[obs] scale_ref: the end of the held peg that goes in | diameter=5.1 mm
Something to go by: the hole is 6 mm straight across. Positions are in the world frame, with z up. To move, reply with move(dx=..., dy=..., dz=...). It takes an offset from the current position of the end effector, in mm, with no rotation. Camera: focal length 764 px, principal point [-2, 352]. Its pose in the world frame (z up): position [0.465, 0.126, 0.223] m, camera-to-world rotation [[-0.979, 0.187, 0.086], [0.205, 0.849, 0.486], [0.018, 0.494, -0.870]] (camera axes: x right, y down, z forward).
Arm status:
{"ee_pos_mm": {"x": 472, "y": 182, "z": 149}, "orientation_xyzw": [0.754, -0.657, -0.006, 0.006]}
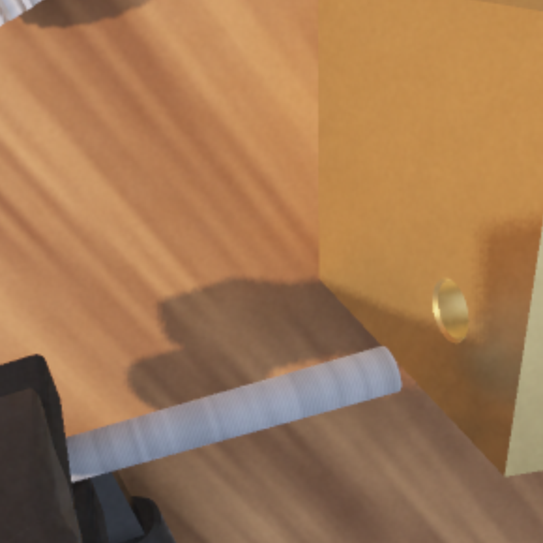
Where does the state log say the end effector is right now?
{"x": 472, "y": 182, "z": 149}
